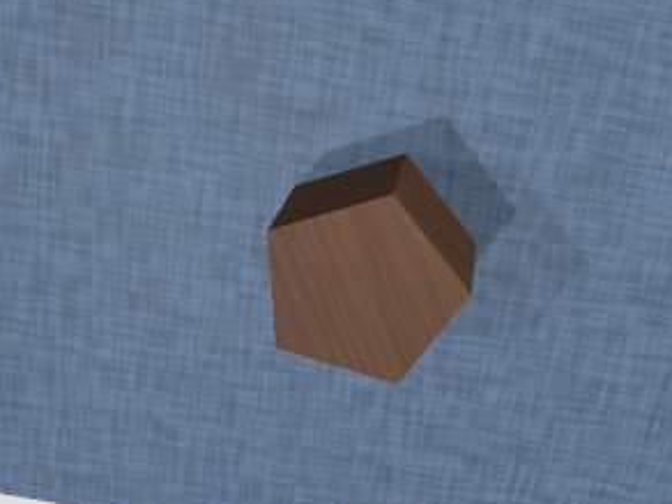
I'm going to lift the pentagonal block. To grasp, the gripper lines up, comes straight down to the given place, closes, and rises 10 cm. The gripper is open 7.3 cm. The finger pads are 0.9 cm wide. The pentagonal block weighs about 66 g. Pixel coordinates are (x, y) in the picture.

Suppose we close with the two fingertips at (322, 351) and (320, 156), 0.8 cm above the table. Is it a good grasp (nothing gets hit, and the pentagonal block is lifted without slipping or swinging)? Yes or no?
Yes
